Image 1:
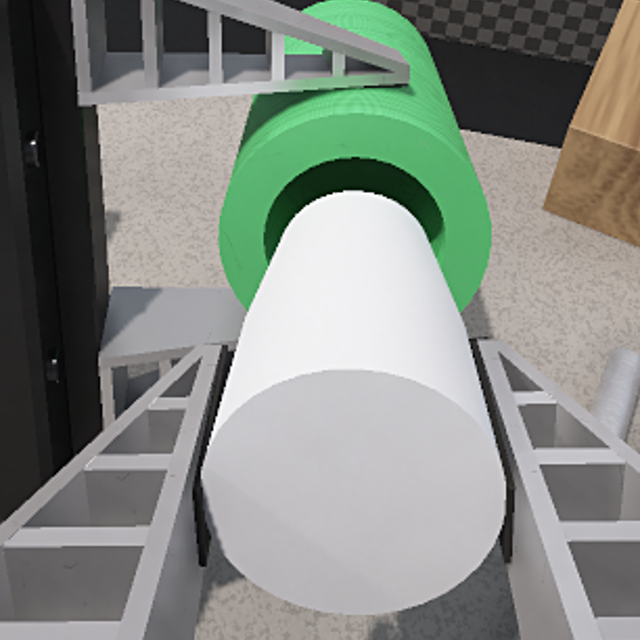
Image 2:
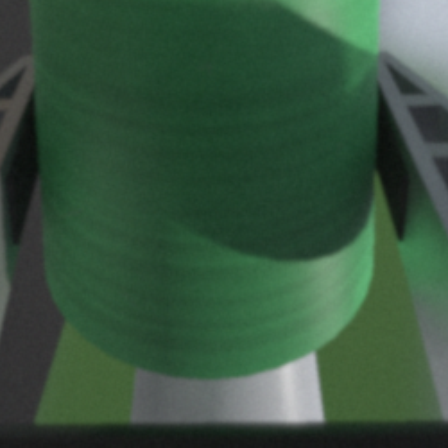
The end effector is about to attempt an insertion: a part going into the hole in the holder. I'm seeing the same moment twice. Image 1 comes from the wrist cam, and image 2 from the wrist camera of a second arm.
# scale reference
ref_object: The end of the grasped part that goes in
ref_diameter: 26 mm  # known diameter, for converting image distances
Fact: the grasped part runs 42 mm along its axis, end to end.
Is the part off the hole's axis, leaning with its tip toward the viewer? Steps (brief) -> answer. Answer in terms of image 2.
Tip at (225, 299)
10 mm back along its center line: (226, 368)
If it were straight, that would be at (226, 367)
The difference has a component of 1.9 px toward the viewer
At about 6.96 px/mm, that's 1.9 / 6.96 = 0.3 mm
Its rear end leans asin(0.3 / 10) = 2° that way, so its tip points away from the viewer
Answer: No
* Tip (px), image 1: (354, 260)
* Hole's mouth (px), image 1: (354, 241)
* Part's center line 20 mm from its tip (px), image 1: (353, 350)
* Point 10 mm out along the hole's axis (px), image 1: (356, 277)
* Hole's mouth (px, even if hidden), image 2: (208, 232)
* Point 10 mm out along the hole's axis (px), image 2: (209, 302)
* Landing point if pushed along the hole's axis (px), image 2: (224, 234)
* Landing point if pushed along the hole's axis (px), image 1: (353, 228)
